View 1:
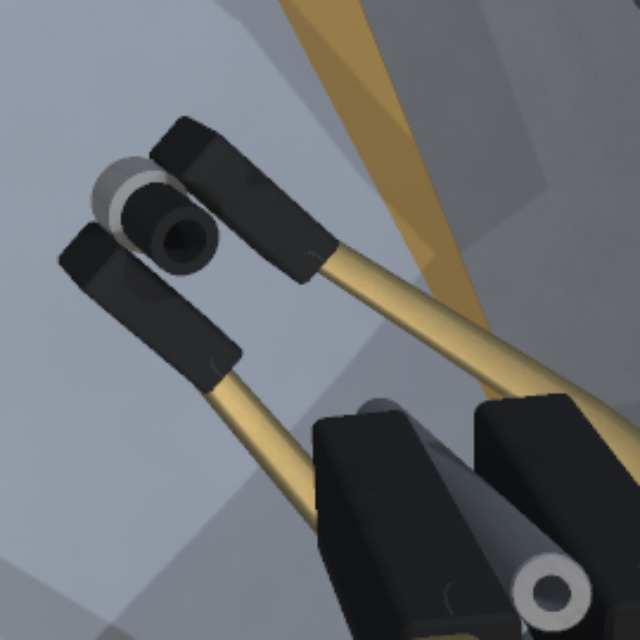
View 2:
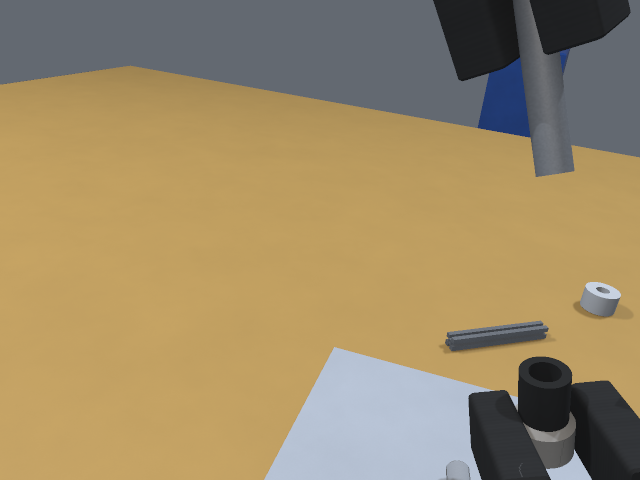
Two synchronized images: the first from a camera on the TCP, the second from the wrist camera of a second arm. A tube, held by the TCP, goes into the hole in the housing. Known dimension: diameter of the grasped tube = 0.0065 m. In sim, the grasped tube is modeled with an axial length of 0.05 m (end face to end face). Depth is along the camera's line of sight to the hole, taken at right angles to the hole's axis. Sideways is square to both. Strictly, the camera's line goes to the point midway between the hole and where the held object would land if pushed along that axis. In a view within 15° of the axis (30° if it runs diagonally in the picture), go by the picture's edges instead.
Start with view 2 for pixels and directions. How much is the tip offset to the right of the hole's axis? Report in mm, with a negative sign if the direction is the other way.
0
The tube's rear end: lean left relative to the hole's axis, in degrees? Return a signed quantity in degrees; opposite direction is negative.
9
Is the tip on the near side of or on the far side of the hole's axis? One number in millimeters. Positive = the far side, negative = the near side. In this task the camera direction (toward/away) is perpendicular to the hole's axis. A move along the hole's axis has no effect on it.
-7
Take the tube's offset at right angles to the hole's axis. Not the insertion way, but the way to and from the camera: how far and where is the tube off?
7 mm too close to the camera
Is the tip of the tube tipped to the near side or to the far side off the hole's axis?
near side
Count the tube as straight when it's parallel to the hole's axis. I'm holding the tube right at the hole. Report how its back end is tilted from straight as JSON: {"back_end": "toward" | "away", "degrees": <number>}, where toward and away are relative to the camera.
{"back_end": "away", "degrees": 19}
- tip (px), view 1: [381, 424]
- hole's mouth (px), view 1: [185, 241]
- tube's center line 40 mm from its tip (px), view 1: [506, 549]
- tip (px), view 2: [554, 174]
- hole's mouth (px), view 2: [544, 371]
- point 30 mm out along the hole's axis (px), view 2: [549, 254]
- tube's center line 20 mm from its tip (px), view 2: [540, 62]
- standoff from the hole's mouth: 50 mm
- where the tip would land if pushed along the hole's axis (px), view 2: [545, 391]
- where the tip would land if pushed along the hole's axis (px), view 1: [203, 274]
